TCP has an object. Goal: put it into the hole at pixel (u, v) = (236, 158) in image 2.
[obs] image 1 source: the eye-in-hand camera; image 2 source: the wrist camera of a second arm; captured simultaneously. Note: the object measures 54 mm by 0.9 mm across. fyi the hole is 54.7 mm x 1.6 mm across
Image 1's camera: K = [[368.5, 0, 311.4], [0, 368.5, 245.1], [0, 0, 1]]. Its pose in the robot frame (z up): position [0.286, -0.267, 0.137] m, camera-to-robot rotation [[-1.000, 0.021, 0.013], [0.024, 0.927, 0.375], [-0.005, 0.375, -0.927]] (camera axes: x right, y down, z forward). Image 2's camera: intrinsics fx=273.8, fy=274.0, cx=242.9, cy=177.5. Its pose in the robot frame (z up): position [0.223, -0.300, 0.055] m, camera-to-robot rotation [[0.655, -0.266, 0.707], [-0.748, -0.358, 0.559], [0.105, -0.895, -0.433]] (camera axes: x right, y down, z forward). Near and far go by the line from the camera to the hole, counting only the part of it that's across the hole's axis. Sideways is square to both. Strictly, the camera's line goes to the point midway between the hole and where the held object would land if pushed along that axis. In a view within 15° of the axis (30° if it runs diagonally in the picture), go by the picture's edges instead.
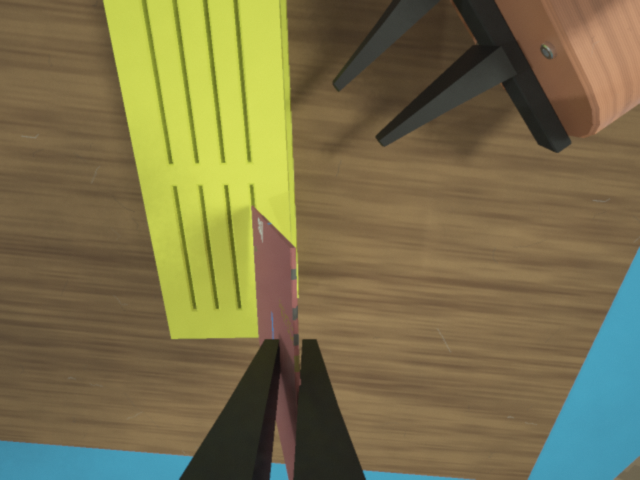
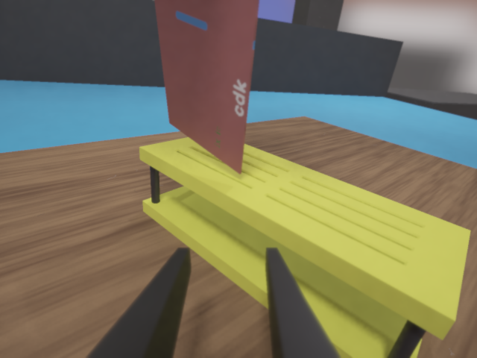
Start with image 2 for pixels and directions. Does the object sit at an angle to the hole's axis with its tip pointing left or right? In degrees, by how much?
2° right
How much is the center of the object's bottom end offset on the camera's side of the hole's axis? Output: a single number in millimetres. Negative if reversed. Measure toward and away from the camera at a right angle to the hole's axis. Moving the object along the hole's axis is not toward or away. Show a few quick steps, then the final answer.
Image 2: tip at (202,146), hole at (236,158)
Image 1: tip at (255,274), hole at (208,251)
Let g be the gap along the axis, d the offset away from image 2's camera, and s the offset to the right in image 2
s ≈ -18.5 mm
In image 2 it looks 4.0 mm out along the axis: 0.93 g + 0.37 d + 0.02 s = 4.0
In image 1 it looks -2.2 mm out along the axis: 0.47 g + 0.88 d - 0.13 s = -2.2
Solving: g = 8.6 mm, d = -9.8 mm
Answer: 9.8
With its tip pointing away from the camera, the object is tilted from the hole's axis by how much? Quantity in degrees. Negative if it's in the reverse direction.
17
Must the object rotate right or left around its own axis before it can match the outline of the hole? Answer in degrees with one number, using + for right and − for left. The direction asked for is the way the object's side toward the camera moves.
1
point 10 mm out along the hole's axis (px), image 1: (202,262)
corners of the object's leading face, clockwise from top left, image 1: (251,209), (253,209), (260,335), (258,335)
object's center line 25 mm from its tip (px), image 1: (262,293)
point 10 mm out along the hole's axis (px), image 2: (238,140)
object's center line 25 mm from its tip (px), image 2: (200,100)
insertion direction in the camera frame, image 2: [-0.10, 0.90, 0.43]
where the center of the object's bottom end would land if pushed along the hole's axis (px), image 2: (201,162)
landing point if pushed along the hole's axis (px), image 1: (259,264)
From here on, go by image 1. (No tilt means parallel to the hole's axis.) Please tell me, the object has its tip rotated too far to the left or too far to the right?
Too far to the left.
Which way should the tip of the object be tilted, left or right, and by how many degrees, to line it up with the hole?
Right, 7 degrees
